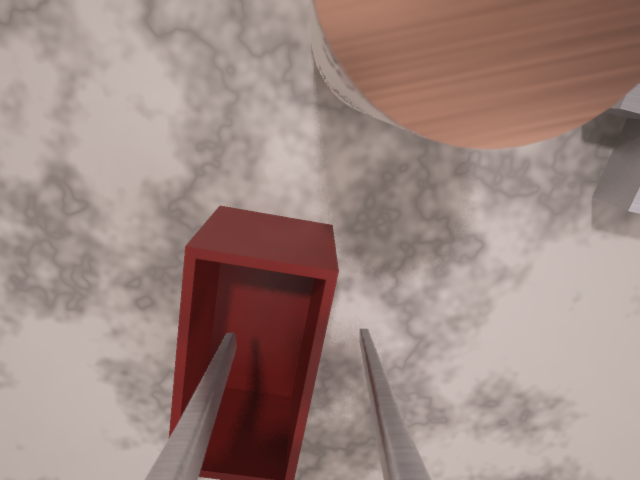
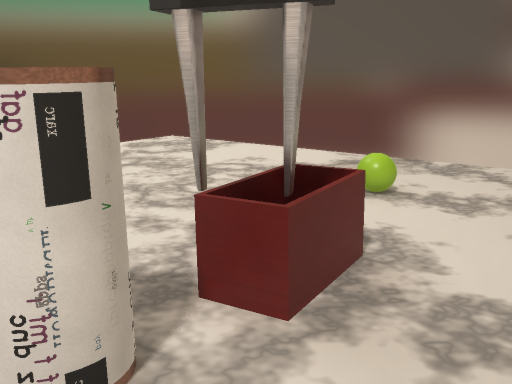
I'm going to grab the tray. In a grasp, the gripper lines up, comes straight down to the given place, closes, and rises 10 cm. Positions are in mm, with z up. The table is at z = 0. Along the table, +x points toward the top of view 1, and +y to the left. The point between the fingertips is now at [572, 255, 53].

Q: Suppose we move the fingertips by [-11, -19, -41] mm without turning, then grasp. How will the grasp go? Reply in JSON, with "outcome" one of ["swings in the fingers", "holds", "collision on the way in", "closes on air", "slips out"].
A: {"outcome": "holds"}

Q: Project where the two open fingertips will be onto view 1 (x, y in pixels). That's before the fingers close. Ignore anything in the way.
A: [289, 314] and [388, 311]

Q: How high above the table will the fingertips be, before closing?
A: 13 mm
